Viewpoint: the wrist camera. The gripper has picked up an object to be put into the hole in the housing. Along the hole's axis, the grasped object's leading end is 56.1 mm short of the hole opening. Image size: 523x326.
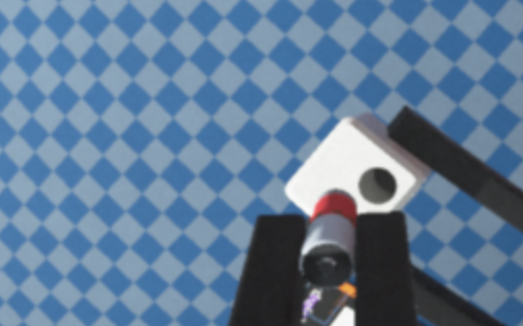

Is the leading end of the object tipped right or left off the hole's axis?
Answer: left
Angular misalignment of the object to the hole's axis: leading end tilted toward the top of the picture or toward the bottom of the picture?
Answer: up
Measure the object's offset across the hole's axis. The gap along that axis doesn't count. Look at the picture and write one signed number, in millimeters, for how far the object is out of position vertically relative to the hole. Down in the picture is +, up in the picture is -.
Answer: -3 mm
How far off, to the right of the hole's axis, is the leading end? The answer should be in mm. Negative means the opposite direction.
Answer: 0
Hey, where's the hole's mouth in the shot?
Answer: [377, 185]
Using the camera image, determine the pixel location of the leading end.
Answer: [336, 208]
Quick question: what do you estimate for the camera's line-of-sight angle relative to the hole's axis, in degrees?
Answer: 13°
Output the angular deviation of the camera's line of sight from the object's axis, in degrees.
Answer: 15°
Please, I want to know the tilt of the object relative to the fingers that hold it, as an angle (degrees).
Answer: 12°
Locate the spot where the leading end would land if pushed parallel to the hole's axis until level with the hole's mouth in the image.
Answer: [377, 178]
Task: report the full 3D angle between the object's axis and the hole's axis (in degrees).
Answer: 12°
